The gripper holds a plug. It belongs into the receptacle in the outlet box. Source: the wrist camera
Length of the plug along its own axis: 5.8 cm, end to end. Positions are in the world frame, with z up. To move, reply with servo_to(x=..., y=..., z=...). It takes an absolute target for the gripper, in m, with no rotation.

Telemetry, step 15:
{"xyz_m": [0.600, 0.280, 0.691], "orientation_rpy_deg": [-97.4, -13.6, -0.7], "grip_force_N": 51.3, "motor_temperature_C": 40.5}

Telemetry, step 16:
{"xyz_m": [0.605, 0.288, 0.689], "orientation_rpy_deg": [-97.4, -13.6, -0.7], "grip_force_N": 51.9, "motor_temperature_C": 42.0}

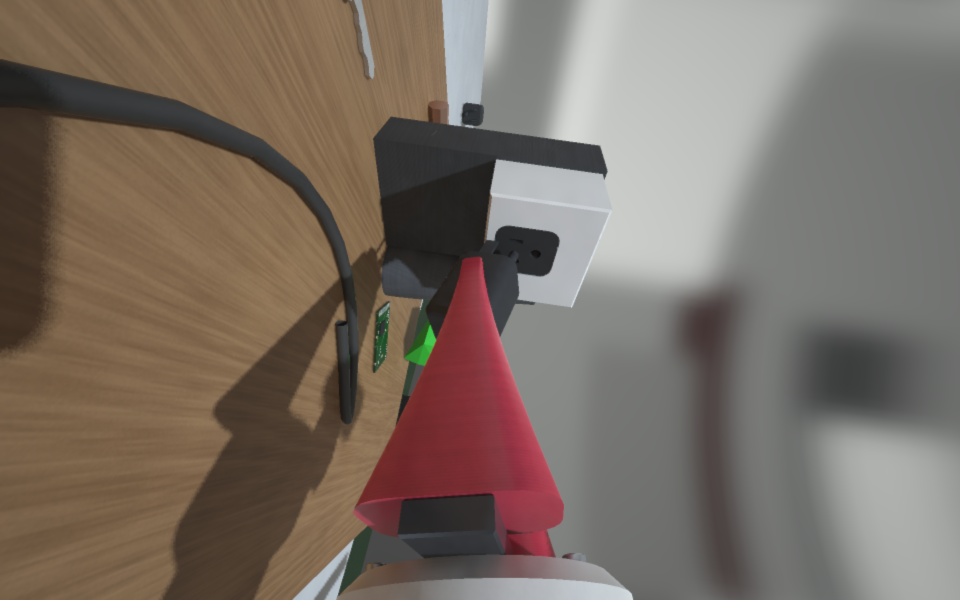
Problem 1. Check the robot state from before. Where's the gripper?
[0.605, 0.288, 0.689]
